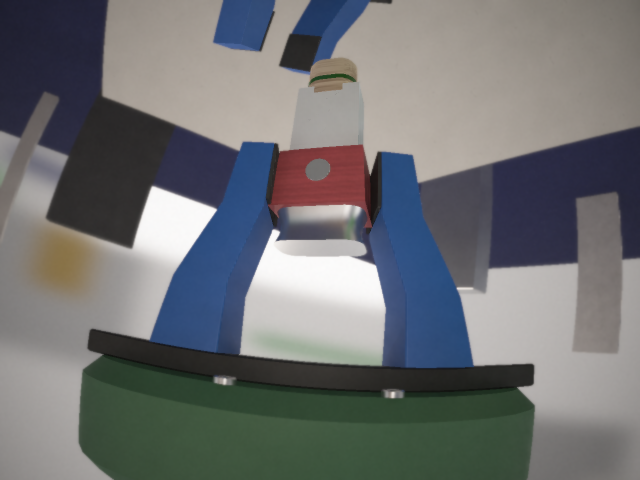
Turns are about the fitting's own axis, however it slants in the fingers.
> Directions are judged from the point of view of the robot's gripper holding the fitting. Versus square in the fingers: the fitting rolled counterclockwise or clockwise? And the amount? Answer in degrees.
15° counterclockwise
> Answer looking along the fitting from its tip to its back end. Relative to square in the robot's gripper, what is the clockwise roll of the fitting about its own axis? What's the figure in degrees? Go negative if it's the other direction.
15
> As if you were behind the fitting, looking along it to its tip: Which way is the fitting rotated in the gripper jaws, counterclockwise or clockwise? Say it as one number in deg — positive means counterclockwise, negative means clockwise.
15
